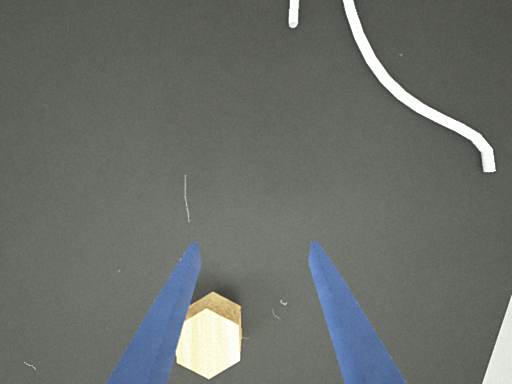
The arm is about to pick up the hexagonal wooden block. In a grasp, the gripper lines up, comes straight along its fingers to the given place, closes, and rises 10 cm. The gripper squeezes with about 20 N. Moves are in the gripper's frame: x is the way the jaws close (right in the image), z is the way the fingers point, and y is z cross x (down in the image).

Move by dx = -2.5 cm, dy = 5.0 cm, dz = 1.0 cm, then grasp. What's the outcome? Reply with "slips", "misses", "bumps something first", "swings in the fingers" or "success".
success

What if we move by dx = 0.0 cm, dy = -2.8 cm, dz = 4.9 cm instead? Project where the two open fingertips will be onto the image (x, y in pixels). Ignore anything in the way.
(211, 162) and (296, 161)

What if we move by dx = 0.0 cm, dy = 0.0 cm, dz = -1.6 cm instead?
(191, 279) and (318, 278)

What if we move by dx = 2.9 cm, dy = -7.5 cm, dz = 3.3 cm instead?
(258, 74) and (374, 74)

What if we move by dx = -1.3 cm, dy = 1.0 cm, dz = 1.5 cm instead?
(185, 247) and (279, 246)

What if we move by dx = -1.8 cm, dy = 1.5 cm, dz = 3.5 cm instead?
(187, 232) and (268, 231)

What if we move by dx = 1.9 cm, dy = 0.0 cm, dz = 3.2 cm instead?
(242, 215) and (329, 214)
